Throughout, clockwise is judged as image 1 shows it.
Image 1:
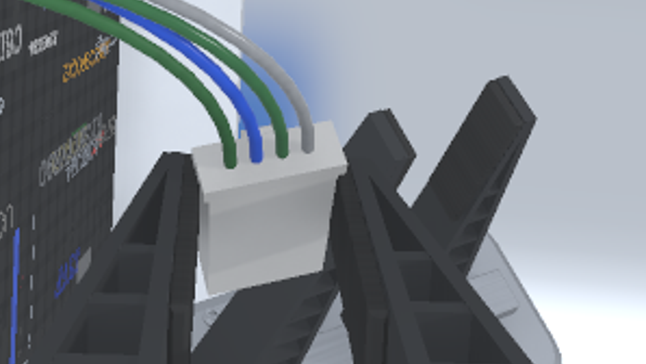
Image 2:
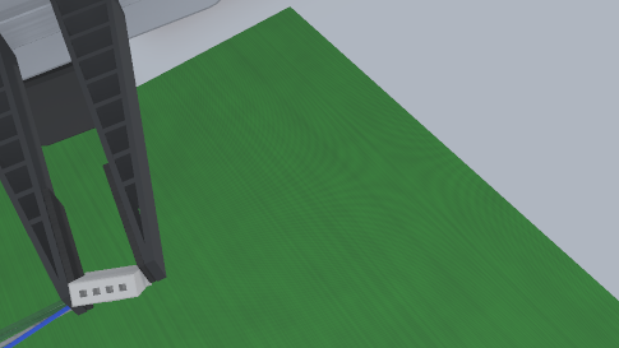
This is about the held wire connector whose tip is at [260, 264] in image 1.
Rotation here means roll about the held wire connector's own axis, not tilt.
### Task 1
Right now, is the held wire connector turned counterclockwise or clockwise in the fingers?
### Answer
Counterclockwise
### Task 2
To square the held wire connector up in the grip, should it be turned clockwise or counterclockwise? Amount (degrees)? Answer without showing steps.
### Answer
15 deg clockwise
